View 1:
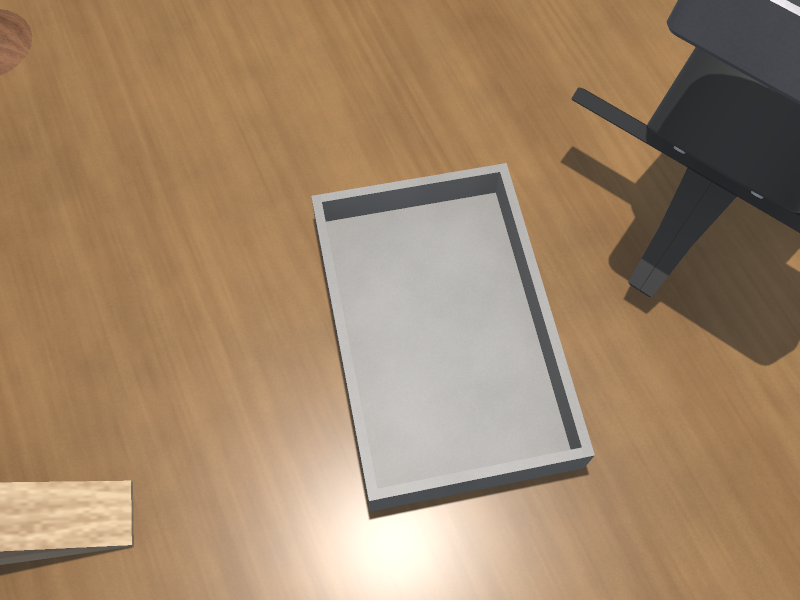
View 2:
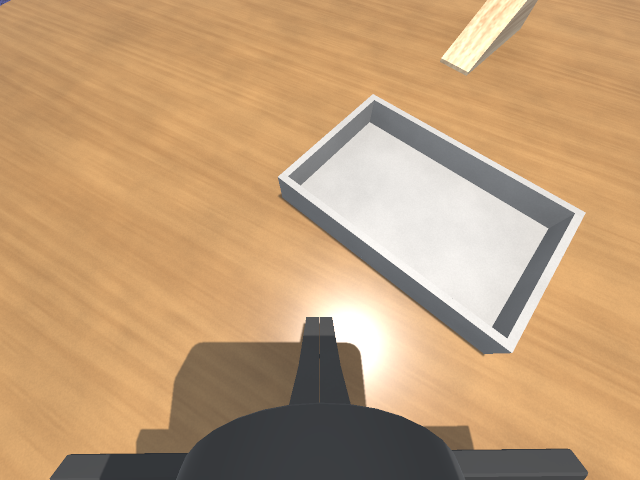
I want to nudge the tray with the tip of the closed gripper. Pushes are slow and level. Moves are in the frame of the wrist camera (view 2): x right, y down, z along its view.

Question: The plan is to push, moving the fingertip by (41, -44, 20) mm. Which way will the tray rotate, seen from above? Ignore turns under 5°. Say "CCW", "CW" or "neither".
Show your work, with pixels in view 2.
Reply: The push goes from (319, 325) to (394, 231).
In view 2, it goes mostly up.
The center of mass is at (417, 208). Projected to the push's height, it's at (420, 203).
The push's line passes through the center of mass.
Pushing up, through the center of mass, slides it with almost no turn.
Answer: neither
